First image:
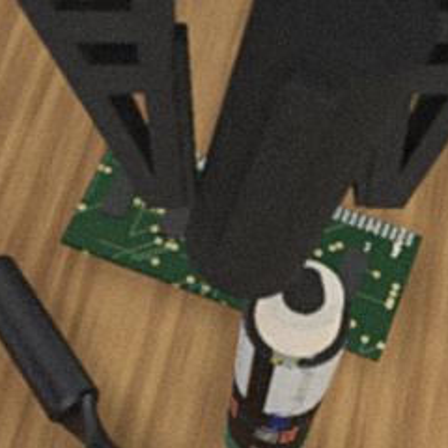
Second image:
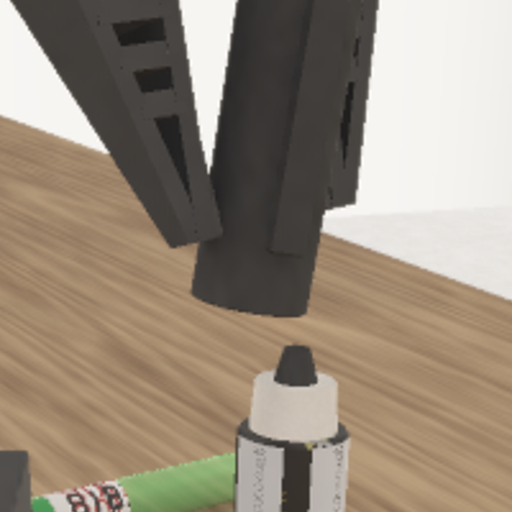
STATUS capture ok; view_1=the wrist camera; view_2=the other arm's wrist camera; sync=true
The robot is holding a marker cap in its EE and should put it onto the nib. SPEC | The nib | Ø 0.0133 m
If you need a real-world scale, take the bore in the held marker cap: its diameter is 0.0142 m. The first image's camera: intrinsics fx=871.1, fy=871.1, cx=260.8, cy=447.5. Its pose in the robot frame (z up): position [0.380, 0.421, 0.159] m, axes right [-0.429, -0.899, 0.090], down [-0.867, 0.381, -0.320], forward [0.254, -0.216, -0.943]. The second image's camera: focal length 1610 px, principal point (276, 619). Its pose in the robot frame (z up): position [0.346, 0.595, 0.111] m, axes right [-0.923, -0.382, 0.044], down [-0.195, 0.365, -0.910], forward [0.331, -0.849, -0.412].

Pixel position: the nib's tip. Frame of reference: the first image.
(308, 278)
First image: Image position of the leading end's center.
(245, 244)
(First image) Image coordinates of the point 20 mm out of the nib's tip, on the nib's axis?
(331, 195)
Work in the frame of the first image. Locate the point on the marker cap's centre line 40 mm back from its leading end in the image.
(341, 24)
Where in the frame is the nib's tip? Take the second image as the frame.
(297, 348)
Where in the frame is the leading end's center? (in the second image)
(248, 304)
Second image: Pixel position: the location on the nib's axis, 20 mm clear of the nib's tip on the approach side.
(304, 210)
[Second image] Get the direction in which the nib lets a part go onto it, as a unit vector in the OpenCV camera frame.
[-0.04, 0.91, 0.41]
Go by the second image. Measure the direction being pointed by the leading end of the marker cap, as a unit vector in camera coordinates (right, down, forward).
[-0.17, 0.93, 0.33]
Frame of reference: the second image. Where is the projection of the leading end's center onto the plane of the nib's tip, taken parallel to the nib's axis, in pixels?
(246, 357)
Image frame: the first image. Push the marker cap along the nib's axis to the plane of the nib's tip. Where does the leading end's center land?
(241, 273)
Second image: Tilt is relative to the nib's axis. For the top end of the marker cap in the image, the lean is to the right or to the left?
right
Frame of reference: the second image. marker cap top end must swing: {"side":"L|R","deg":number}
{"side":"L","deg":7.4}
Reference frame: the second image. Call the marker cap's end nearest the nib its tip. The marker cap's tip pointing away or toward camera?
toward
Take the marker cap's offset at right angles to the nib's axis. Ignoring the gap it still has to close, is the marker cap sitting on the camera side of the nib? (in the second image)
Yes
